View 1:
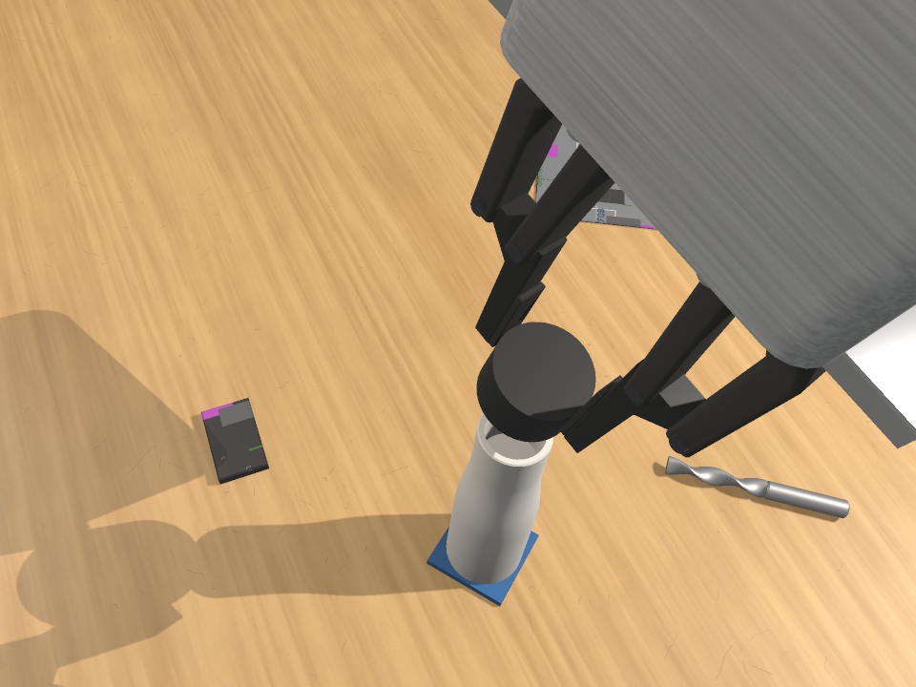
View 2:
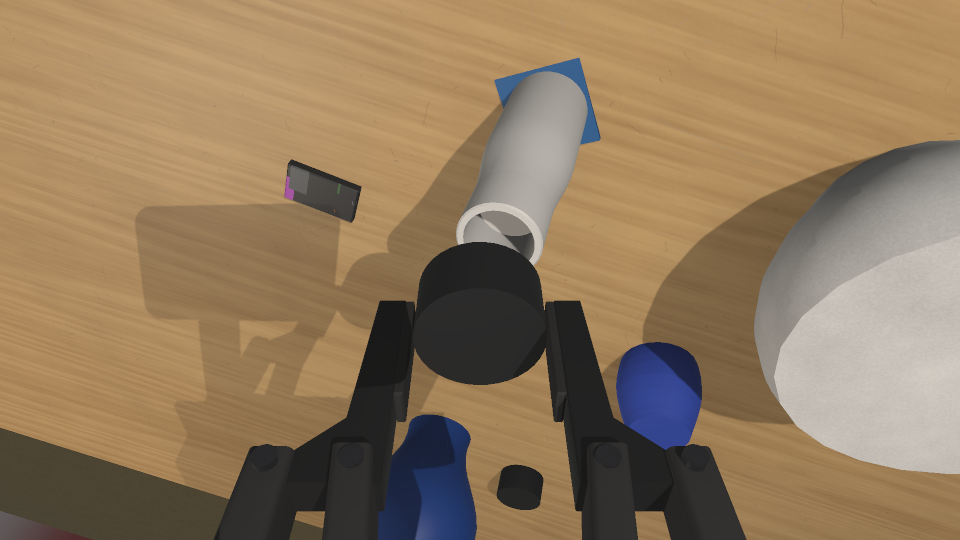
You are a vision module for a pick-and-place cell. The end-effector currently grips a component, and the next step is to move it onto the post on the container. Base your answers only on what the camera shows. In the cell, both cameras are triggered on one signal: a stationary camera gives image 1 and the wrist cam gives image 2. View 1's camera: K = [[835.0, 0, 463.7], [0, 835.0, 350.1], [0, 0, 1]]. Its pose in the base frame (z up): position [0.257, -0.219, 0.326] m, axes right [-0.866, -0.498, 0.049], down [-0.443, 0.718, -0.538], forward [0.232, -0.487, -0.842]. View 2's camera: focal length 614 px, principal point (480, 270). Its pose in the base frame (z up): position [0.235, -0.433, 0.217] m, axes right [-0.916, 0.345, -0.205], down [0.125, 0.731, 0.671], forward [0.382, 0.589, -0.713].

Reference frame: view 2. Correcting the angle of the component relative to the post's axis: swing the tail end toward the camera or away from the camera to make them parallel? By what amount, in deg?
away, 4 degrees
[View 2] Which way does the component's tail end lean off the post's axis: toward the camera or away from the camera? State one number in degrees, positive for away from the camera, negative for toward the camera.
-4
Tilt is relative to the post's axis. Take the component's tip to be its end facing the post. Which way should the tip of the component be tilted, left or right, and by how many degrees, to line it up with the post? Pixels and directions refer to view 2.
Right, 13 degrees
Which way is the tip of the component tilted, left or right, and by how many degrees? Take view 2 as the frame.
Left, 13 degrees
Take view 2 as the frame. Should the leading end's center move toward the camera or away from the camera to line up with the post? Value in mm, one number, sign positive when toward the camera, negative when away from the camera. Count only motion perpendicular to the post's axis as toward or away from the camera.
+0.1
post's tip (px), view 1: (515, 431)
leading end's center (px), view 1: (525, 394)
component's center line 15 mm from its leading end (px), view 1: (542, 373)
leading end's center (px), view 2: (480, 291)
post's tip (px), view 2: (498, 241)
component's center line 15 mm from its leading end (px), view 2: (480, 333)
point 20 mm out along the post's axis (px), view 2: (481, 287)
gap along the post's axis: 21.4 mm
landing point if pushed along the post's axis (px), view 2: (498, 242)
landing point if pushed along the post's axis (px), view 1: (515, 431)
